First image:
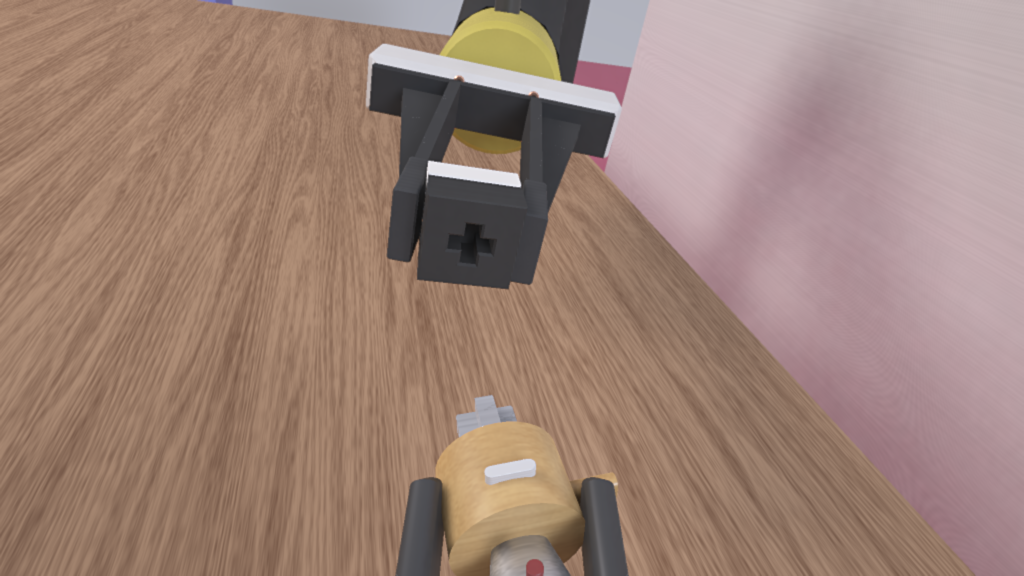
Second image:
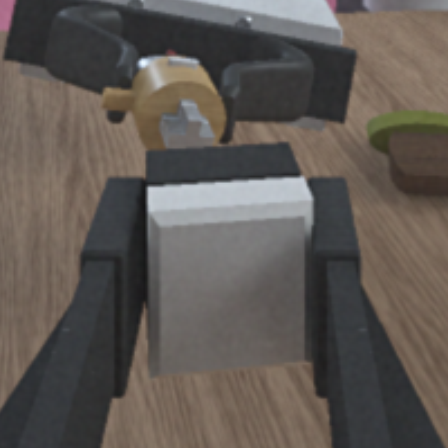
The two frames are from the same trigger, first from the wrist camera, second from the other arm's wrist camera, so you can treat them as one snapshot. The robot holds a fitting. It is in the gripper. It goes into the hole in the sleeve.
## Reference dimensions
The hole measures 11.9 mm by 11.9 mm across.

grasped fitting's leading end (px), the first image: x=484, y=416
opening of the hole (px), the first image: x=470, y=245
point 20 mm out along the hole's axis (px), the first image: x=475, y=287
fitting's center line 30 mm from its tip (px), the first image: x=521, y=554
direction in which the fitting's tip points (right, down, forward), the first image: [-0.23, -0.53, 0.82]
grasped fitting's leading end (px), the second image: x=190, y=142
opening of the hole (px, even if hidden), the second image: x=217, y=217
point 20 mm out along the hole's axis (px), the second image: x=208, y=167
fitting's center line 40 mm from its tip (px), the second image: x=164, y=78
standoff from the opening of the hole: 53 mm
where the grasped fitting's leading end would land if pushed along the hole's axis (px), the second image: x=211, y=266
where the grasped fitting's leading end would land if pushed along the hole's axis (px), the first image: x=470, y=273
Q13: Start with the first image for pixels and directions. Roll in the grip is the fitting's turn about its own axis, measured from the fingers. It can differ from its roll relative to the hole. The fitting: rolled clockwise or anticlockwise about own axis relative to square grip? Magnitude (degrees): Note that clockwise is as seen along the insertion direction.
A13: 0°
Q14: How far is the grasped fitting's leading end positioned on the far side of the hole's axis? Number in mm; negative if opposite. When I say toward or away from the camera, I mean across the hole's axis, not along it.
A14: +9
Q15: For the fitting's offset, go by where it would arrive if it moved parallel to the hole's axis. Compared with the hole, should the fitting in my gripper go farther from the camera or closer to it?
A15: It should go closer to the camera.
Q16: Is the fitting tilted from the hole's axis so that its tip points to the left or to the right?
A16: left
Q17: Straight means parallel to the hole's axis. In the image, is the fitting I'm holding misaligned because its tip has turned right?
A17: No
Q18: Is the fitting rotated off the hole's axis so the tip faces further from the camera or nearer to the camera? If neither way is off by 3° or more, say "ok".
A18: ok
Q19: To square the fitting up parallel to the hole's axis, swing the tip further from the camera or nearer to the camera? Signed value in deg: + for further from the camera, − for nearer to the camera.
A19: -1
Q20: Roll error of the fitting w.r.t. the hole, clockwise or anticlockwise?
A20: anticlockwise
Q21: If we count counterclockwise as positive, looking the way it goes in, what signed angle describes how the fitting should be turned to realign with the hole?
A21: -11°
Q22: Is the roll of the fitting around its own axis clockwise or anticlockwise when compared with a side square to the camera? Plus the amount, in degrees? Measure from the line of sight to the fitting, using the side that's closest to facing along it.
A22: clockwise, 9°
